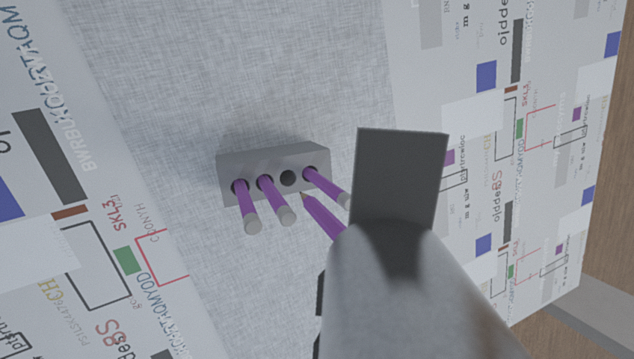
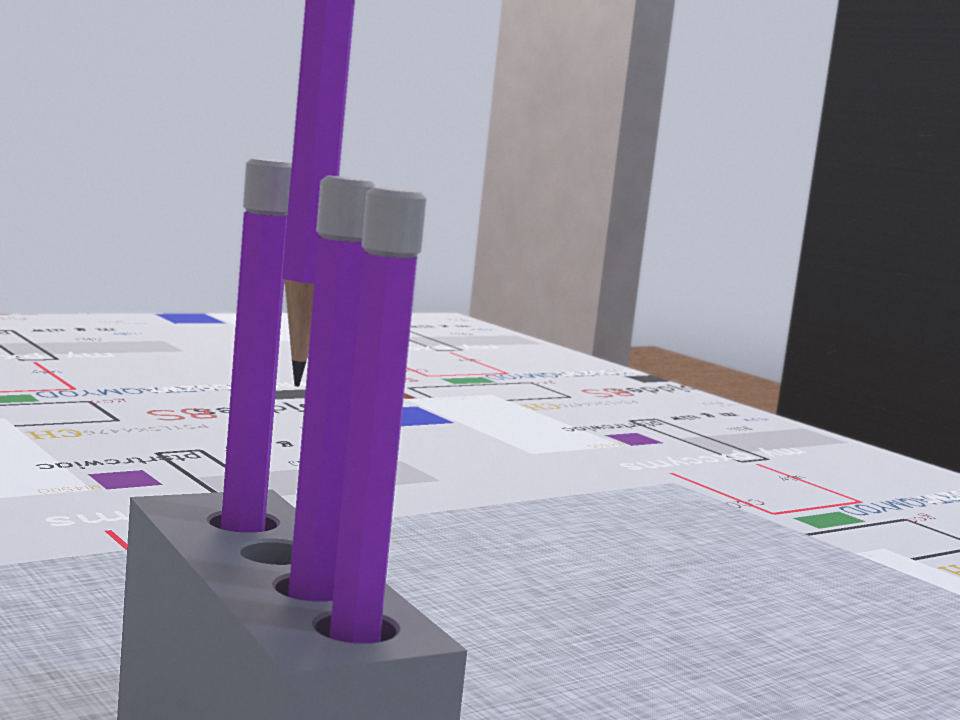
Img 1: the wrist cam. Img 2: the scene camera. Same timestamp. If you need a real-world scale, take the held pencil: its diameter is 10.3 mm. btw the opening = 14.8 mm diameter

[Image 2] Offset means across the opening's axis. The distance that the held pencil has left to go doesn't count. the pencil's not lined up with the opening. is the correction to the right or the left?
to the left

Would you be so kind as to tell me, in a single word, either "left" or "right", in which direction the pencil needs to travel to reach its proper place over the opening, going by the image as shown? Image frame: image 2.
left

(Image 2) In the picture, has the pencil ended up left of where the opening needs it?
No
